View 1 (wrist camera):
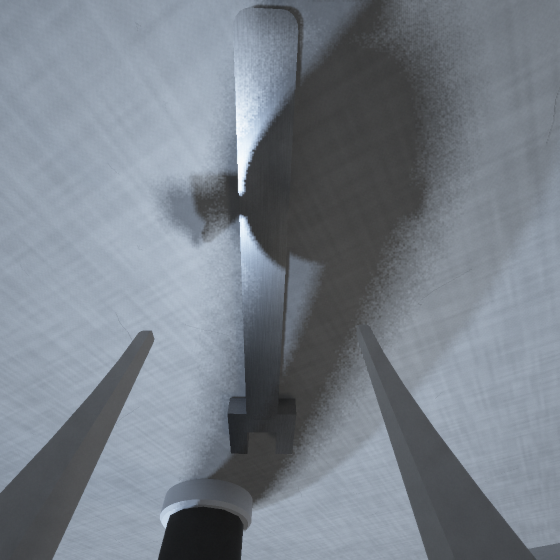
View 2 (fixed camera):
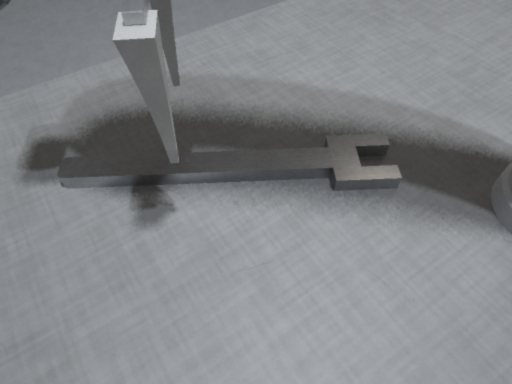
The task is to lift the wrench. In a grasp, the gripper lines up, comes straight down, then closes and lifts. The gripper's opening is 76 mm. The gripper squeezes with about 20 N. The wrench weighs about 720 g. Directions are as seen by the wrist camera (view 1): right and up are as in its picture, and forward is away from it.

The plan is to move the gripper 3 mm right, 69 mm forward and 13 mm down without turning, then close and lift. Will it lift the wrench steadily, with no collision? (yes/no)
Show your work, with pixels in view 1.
Open fingertips: (206, 334) and (331, 331)
Their height above the table: 8 mm
Way in: clear.
The fingers overlap it by 5 mm from their tips.
Width at the pads: 22 mm
Once gripped, the pads press on it head-on.
Weight: about 720 g
Center of mass: (263, 332), 2 mm horizontally from the middle of where it's gripped
The pads can hold that.
Answer: yes

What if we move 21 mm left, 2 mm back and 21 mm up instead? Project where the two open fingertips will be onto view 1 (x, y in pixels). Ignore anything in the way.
(93, 278) and (301, 272)

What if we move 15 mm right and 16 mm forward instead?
(204, 327) and (382, 322)

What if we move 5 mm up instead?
(153, 322) and (356, 316)

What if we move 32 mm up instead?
(153, 249) and (356, 244)
